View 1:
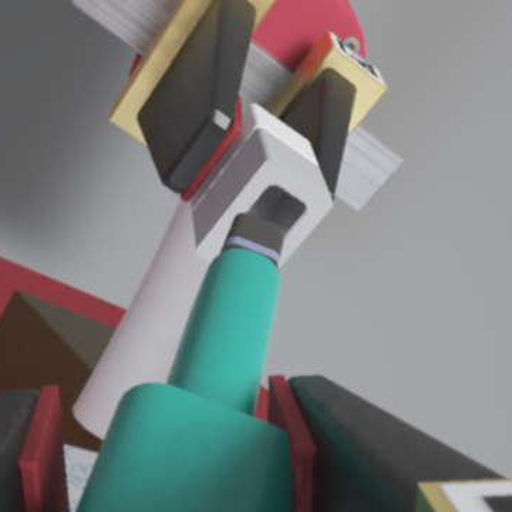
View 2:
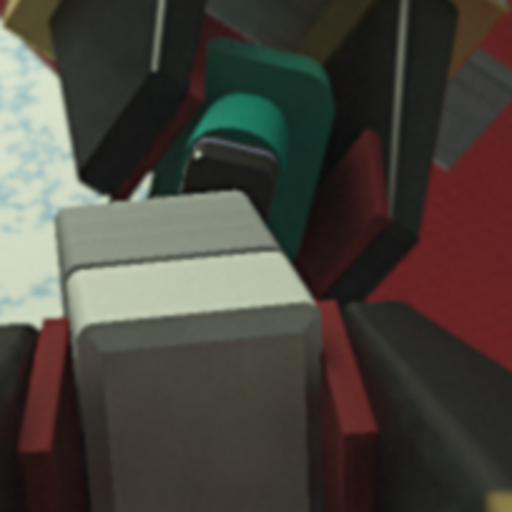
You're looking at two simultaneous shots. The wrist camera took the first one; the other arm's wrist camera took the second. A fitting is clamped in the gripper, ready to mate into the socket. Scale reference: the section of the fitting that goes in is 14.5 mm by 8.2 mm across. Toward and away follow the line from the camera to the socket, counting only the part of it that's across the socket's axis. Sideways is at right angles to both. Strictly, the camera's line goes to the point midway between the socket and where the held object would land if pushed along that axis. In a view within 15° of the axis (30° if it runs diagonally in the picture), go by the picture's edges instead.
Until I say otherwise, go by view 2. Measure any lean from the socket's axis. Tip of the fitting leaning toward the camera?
Yes
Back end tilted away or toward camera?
away
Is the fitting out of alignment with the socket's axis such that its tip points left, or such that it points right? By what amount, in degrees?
8° left
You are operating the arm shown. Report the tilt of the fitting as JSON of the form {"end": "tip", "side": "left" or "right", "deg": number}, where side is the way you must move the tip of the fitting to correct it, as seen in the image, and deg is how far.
{"end": "tip", "side": "right", "deg": 8}
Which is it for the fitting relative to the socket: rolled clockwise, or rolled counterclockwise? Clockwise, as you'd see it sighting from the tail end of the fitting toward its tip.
counterclockwise
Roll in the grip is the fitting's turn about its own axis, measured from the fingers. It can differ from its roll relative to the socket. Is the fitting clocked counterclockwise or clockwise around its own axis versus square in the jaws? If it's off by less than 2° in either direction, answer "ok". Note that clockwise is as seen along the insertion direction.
clockwise
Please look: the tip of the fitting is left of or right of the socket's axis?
right
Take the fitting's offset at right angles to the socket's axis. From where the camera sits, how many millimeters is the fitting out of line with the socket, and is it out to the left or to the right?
7.2 mm, to the right
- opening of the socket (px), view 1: (263, 228)
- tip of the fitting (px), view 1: (245, 256)
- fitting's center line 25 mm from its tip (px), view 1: (221, 347)
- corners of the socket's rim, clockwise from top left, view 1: (271, 182), (309, 207), (255, 270), (218, 247)
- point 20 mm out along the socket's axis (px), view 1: (278, 287)
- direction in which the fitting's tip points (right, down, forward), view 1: [0.22, -0.63, 0.74]
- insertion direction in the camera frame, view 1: [-0.01, -0.65, 0.76]
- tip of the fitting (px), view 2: (214, 238)
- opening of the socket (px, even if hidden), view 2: (159, 330)
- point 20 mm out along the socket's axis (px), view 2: (134, 254)
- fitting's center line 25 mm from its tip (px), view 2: (227, 197)
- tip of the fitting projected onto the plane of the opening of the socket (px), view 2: (250, 307)
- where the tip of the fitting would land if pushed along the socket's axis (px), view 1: (234, 202)
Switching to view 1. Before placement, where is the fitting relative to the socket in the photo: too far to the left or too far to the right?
It's too far to the left.
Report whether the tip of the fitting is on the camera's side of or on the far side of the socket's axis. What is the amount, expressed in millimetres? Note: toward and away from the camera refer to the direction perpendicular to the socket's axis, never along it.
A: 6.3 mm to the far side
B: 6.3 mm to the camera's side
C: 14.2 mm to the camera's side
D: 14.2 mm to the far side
B
